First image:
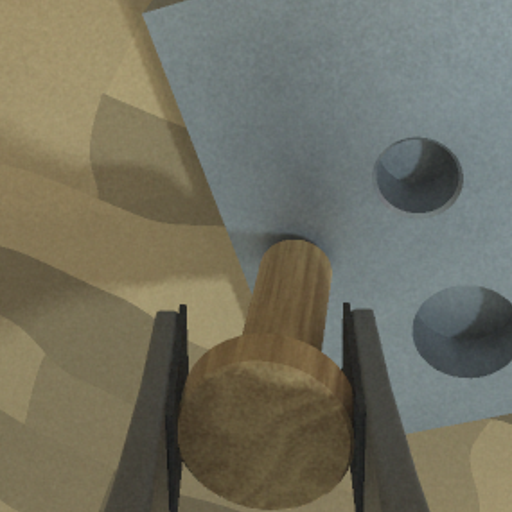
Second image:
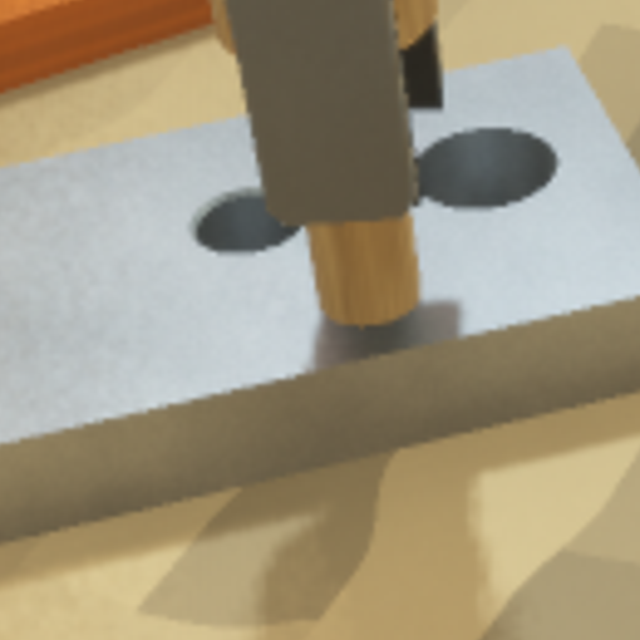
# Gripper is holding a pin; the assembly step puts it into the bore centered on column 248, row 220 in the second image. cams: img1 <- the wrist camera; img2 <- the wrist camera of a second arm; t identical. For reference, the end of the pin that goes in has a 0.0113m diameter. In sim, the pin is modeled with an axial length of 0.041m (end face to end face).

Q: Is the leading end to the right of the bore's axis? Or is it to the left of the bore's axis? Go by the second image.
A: Right

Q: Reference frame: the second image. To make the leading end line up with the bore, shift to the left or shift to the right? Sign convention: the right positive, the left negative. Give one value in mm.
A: -11.8
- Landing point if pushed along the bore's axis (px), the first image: (296, 265)
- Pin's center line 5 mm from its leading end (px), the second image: (364, 256)
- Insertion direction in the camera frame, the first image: [0.12, -0.36, 0.92]
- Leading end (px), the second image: (369, 294)
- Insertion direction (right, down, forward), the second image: [0.08, 0.77, 0.64]
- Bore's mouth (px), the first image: (417, 178)

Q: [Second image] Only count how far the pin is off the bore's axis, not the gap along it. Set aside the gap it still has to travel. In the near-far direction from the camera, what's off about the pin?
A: It's too near the camera.

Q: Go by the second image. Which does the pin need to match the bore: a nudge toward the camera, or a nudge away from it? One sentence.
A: It needs a nudge away from the camera.
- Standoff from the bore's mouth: 1.8 mm
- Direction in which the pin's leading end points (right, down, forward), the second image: [0.08, 0.77, 0.64]
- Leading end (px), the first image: (295, 271)
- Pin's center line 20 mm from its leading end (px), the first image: (281, 344)
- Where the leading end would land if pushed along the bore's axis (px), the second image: (372, 308)
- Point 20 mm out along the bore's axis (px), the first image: (417, 243)
